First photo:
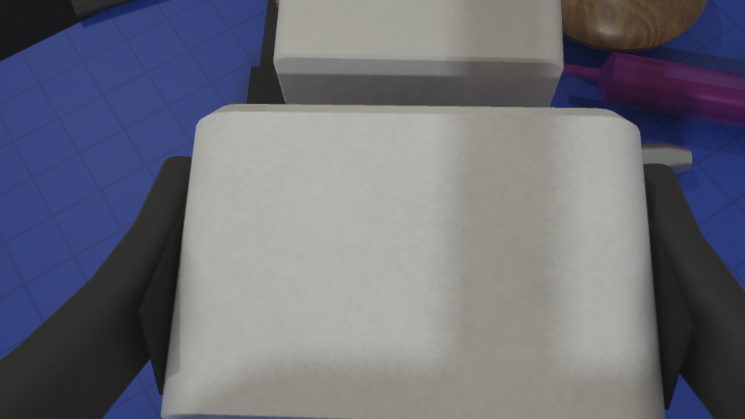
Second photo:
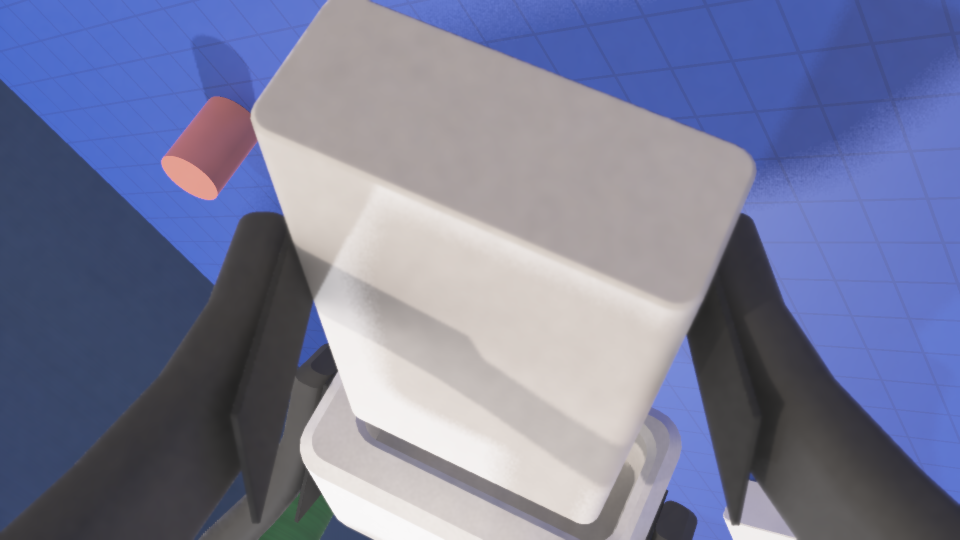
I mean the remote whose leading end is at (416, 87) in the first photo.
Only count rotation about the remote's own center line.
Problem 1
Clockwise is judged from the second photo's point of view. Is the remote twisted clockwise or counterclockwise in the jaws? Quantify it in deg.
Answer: 25° clockwise

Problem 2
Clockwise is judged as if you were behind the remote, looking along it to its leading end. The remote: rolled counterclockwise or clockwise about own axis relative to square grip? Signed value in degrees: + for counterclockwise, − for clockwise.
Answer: -25
